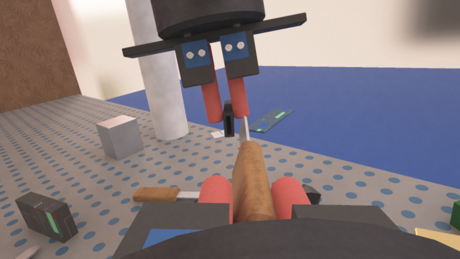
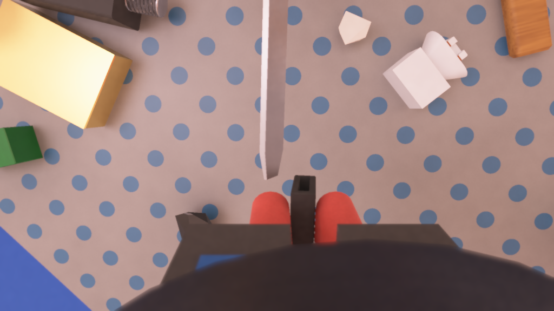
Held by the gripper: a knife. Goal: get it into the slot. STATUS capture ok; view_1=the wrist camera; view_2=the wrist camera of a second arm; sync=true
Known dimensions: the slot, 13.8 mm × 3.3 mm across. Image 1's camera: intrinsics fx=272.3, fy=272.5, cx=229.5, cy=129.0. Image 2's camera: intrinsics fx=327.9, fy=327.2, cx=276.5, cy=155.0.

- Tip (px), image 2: (271, 177)
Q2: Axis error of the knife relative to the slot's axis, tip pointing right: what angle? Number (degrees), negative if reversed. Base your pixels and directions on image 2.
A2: -1
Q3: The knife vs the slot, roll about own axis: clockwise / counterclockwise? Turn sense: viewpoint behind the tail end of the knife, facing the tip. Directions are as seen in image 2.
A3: Clockwise
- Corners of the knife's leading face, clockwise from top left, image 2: (264, 179), (275, 175), (277, 175), (266, 179)
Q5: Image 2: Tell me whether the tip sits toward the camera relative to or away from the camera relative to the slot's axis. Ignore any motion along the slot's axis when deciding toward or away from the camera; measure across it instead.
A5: Toward
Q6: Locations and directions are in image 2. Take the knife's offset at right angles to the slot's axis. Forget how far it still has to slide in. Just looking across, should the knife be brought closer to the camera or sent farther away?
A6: farther away
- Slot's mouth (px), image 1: (228, 125)
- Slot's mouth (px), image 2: (304, 183)
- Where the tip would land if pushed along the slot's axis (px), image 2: (271, 185)
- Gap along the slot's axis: 2.6 mm
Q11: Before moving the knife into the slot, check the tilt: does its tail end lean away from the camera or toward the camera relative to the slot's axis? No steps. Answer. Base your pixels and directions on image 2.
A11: Away
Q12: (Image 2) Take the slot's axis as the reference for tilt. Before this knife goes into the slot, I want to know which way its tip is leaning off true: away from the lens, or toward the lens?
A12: Toward the lens
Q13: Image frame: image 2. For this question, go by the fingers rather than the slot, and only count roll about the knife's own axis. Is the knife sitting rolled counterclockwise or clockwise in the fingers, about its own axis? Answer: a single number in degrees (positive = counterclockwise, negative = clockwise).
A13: -15
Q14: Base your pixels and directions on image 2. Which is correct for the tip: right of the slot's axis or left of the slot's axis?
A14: Left
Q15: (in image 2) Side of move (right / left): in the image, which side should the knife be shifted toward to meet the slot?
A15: Right
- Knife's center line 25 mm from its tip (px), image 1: (243, 134)
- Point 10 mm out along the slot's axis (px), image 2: (305, 152)
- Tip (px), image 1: (242, 120)
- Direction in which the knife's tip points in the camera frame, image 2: [-0.03, 0.99, 0.15]
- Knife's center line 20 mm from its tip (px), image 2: (273, 111)
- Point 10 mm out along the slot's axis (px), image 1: (228, 129)
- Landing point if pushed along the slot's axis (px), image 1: (242, 119)
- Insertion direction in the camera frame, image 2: [-0.01, 0.97, 0.24]
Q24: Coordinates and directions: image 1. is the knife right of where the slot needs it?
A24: yes
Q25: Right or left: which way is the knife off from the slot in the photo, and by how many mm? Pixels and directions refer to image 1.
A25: Right, 9.7 mm
